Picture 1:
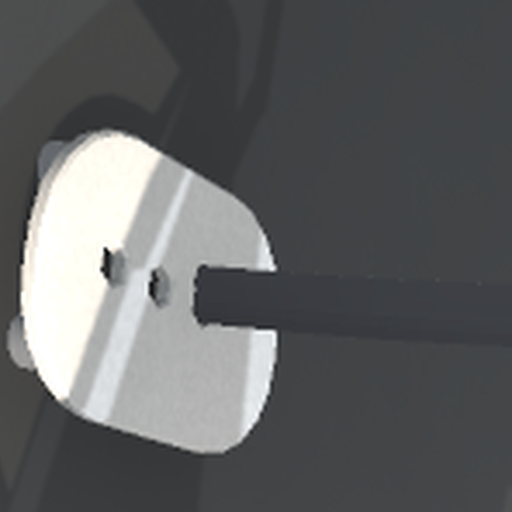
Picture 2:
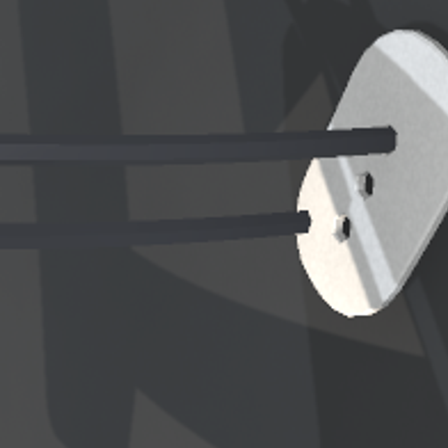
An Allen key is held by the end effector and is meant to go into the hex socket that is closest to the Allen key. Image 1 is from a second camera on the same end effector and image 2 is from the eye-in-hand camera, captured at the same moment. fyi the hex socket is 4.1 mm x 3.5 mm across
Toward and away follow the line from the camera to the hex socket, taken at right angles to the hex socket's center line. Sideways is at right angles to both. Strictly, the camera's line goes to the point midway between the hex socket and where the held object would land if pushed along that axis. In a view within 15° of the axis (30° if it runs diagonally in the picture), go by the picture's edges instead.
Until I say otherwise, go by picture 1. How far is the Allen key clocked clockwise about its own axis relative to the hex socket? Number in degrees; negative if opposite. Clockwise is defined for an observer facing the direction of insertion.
17
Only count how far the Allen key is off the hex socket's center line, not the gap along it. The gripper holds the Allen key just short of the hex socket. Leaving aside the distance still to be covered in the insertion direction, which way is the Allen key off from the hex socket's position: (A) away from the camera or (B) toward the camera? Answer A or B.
A
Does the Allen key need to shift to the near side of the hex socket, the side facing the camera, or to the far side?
near
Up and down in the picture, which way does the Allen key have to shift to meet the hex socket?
Up
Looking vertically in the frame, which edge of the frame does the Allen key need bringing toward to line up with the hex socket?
The top edge
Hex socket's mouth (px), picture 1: x=115, y=264
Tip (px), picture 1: x=202, y=282
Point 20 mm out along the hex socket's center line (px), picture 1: x=309, y=282
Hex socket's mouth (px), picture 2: x=341, y=227
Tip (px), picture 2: x=305, y=221
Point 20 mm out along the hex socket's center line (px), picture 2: x=226, y=238
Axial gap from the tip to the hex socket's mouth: 8.1 mm
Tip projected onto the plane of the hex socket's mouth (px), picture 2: x=349, y=217
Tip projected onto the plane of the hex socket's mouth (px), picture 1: x=128, y=275
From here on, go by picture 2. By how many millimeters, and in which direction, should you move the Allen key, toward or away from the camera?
1.9 mm away from the camera
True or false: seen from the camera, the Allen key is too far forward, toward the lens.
True
